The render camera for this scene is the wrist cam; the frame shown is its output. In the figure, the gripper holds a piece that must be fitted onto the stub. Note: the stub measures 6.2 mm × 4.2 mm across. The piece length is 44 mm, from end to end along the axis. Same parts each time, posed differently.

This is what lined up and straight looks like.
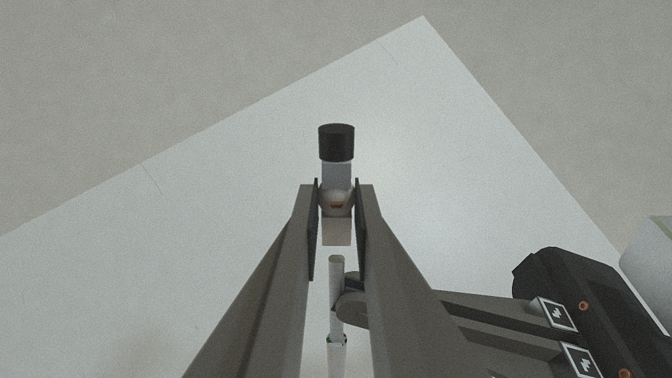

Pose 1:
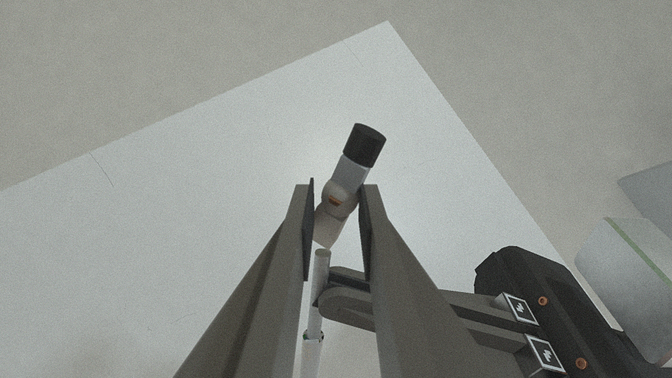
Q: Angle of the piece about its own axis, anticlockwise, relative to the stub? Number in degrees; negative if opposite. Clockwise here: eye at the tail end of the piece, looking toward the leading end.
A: -30
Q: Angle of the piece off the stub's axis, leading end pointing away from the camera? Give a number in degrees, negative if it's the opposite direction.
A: -2
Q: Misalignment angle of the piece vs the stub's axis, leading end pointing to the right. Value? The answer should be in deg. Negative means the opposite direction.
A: -14
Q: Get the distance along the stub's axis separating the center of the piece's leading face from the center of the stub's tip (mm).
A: 8.1

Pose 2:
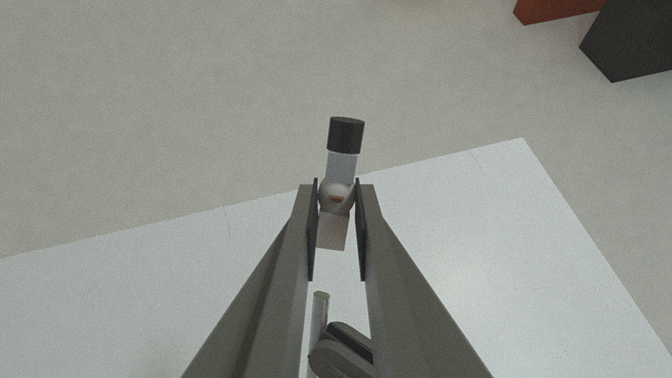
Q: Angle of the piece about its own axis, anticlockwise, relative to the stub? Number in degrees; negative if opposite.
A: 17
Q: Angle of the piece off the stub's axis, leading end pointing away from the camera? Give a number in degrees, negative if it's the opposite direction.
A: 2
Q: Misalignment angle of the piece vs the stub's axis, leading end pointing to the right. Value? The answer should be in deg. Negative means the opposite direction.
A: -2
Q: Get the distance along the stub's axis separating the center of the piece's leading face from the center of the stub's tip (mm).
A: 19.8

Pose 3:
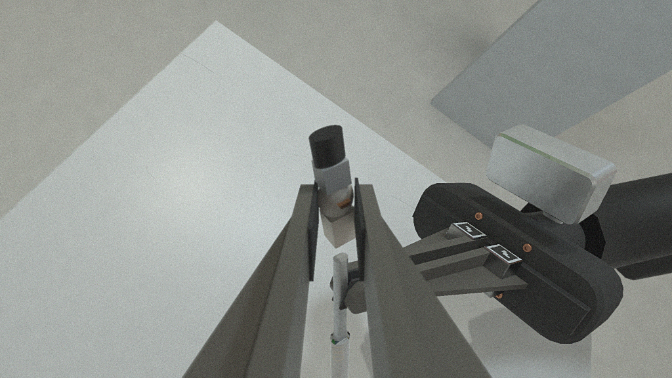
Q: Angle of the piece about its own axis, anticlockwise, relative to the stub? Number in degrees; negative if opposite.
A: -4
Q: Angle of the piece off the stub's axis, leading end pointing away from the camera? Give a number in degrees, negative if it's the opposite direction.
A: 4
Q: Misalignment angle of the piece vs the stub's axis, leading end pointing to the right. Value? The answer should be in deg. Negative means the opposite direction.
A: 6
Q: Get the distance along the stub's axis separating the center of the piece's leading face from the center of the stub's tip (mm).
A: 12.7

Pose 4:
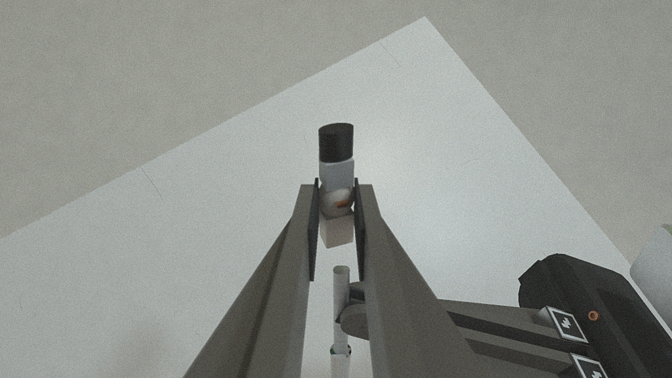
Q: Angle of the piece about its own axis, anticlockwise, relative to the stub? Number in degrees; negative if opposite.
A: 20
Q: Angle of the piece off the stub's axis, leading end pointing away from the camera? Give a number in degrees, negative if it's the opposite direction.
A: 0
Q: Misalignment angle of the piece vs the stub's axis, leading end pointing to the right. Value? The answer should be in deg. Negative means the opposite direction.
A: 0
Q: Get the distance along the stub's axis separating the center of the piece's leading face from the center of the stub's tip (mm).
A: 10.3

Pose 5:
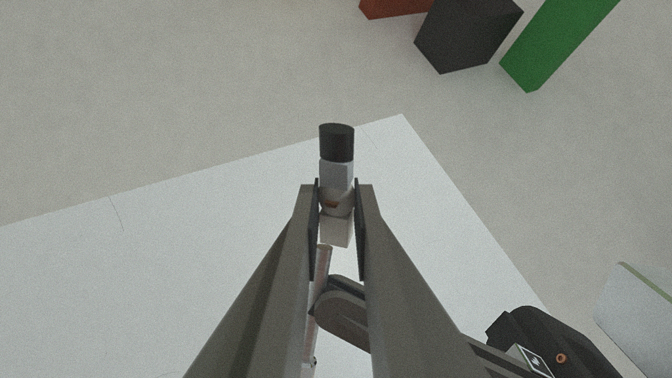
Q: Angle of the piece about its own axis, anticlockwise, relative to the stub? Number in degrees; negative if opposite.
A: -17
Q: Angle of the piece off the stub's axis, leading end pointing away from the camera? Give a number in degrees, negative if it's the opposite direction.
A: 17
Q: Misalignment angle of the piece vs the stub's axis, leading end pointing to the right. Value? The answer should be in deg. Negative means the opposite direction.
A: 8
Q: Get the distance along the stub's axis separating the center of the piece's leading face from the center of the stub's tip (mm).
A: 4.2

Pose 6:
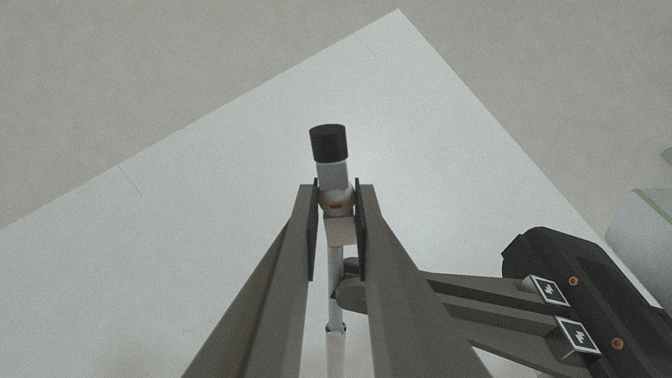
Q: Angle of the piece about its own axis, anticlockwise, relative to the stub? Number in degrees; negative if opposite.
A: -4
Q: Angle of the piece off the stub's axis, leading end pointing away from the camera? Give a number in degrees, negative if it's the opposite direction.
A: 0
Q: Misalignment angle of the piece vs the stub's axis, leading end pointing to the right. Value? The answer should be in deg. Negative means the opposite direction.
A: 6
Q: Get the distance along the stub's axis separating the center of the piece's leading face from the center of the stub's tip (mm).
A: 4.8

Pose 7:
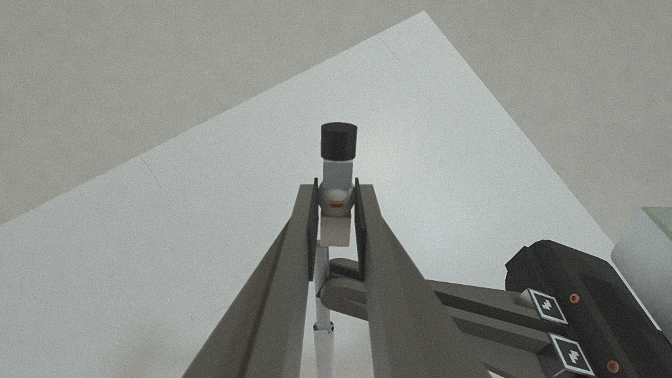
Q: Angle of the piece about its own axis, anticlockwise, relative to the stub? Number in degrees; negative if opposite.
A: 1
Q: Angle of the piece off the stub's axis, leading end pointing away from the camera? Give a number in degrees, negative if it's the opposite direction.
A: -1
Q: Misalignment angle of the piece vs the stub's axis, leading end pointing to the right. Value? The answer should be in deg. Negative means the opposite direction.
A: -2
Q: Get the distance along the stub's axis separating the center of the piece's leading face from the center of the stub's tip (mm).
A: 5.9
